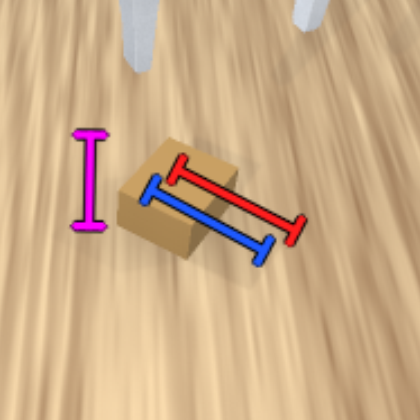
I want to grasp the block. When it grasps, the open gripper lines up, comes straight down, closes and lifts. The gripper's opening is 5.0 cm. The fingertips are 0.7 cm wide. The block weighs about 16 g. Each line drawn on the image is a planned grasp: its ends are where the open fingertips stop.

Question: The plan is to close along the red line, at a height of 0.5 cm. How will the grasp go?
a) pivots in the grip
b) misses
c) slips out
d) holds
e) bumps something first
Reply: e
